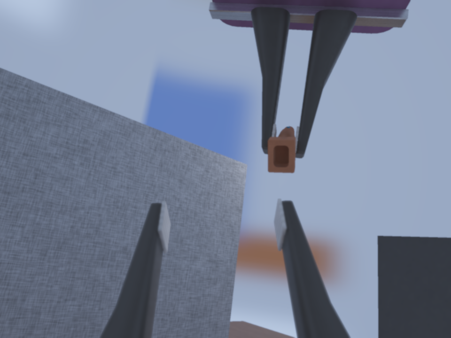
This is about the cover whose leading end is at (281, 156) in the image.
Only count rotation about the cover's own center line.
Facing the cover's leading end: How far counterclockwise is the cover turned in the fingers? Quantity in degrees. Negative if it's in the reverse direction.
7

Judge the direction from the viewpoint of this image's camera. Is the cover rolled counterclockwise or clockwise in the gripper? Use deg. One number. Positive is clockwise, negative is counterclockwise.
-7

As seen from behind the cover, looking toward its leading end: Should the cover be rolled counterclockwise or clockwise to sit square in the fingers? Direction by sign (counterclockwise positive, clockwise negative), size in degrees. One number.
7
